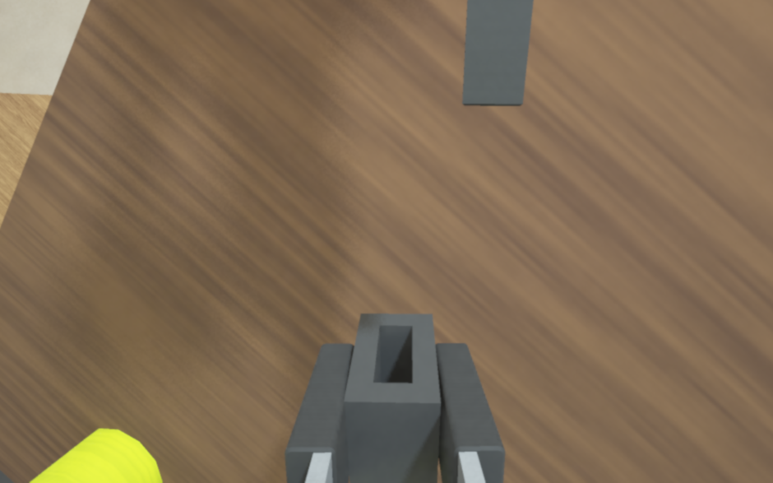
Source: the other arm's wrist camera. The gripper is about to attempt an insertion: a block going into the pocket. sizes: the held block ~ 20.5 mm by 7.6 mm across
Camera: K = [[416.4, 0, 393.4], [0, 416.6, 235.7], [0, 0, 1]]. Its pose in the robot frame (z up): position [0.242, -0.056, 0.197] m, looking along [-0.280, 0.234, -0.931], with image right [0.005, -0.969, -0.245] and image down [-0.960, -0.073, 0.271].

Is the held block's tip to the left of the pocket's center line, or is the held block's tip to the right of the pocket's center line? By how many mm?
right, 16.2 mm
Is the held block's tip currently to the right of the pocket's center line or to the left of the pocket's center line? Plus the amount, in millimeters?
right, 16.2 mm
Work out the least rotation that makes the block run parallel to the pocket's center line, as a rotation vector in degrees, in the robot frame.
[0, 0, 0]
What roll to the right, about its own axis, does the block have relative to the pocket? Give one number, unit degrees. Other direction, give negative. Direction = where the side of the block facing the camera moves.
-7
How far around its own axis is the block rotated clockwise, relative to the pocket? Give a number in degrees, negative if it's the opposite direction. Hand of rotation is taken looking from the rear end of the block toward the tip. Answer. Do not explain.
7
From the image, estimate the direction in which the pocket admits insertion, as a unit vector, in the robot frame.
[-0.99, 0.01, -0.11]
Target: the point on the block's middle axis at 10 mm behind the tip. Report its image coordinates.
(493, 25)
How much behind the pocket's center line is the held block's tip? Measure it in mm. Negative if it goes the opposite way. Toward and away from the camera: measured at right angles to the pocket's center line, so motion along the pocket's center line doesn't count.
-15.3
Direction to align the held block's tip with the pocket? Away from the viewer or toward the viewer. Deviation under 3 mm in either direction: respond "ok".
away
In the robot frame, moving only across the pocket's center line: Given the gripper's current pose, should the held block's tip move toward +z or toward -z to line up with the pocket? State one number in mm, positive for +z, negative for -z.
-12.5
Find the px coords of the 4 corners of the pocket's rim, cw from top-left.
(379, 325), (412, 325), (412, 383), (373, 382)
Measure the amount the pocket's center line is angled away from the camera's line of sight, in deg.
52°
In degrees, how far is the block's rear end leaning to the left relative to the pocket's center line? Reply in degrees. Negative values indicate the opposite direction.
0
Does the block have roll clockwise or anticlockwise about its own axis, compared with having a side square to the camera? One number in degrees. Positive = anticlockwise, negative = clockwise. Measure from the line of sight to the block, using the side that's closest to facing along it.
3
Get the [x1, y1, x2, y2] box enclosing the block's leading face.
[462, 94, 522, 106]
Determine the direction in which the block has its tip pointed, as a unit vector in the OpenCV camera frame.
[0.01, 0.92, 0.38]
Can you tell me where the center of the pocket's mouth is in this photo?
(394, 351)
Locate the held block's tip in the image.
(487, 99)
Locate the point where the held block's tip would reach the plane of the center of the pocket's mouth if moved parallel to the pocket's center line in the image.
(466, 402)
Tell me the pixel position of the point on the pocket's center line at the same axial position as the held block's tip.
(391, 93)
